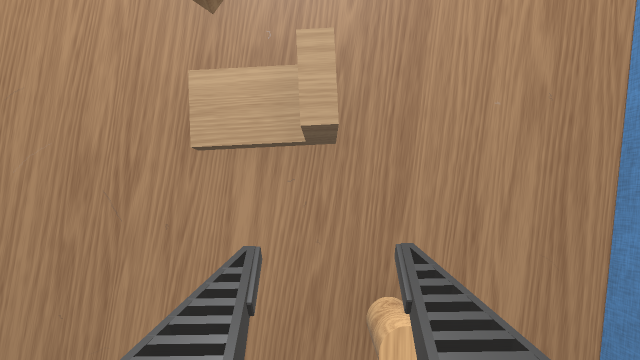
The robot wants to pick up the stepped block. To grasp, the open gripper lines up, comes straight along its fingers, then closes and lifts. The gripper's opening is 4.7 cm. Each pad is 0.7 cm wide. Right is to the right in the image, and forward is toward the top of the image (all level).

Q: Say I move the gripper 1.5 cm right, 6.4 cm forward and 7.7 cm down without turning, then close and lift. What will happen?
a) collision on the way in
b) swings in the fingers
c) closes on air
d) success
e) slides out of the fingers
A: a

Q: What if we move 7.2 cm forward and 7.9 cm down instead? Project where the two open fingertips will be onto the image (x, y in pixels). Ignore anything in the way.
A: (284, 102) and (370, 100)

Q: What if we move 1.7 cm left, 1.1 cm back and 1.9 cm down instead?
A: (225, 275) and (344, 273)

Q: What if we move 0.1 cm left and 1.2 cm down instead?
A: (265, 248) and (388, 246)

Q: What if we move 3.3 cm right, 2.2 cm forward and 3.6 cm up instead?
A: (363, 184) and (537, 180)

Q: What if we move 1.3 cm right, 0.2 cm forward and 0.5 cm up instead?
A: (297, 247) and (435, 245)

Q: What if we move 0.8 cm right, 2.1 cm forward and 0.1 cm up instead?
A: (283, 192) and (417, 189)

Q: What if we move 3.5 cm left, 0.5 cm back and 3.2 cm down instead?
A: (191, 255) and (300, 253)

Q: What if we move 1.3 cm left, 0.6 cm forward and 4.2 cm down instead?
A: (247, 229) and (351, 227)
